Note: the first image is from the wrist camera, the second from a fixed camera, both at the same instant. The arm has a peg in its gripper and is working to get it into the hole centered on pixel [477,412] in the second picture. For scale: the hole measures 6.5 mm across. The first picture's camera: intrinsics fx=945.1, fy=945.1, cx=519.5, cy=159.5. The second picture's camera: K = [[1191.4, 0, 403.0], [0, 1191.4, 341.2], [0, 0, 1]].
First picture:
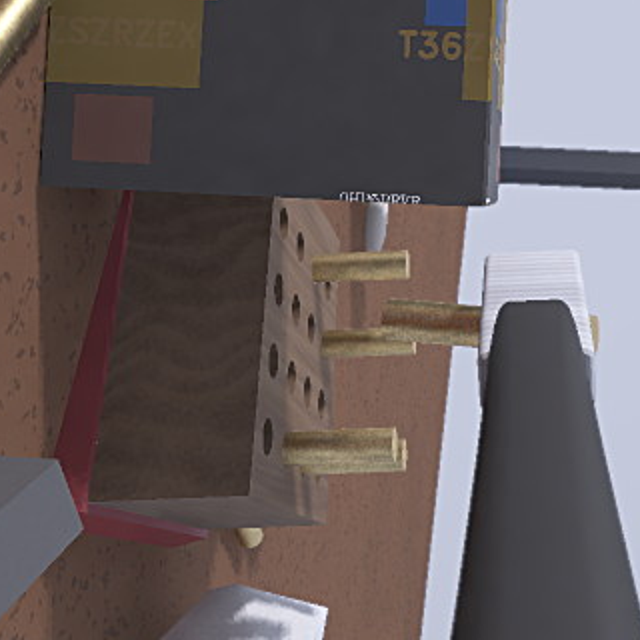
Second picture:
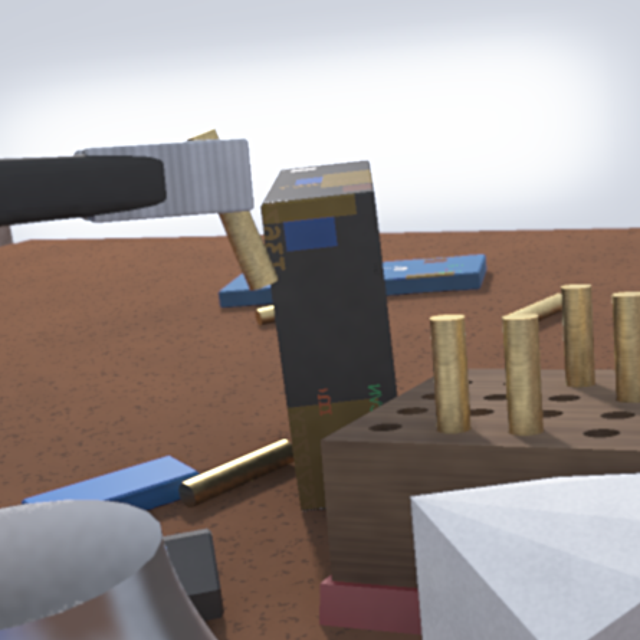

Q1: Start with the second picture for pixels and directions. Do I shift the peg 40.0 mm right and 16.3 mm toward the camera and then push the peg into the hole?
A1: No. Swing the peg's back end 17° right and 5° away from the camera, pivoting on its leading end. Then make that move, and slide it straight in.
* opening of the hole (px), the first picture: (291, 377)
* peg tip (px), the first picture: (389, 318)
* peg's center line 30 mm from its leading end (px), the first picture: (579, 336)
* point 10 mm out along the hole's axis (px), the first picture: (342, 375)
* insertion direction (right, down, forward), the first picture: [-1.00, 0.04, 0.01]
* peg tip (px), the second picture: (264, 284)
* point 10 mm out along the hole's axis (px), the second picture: (474, 361)
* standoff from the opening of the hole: 25.8 mm
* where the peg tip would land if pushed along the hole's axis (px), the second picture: (274, 409)
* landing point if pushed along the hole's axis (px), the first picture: (222, 325)
